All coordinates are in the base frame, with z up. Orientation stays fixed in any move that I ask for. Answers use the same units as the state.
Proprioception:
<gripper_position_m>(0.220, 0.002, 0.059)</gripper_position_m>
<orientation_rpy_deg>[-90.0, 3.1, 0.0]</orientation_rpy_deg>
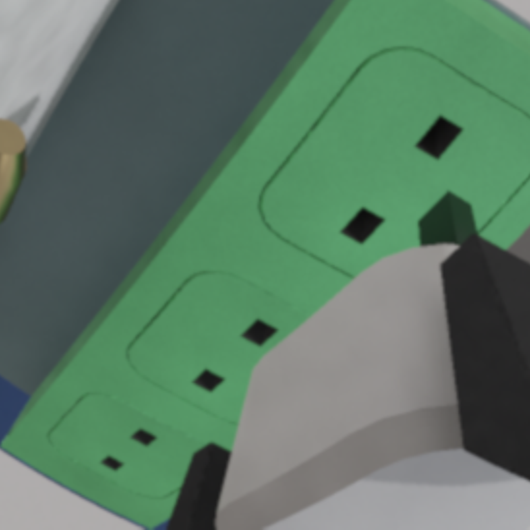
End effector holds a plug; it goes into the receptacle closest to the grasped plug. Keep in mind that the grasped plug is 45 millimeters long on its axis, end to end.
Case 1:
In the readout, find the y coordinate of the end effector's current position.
0.002
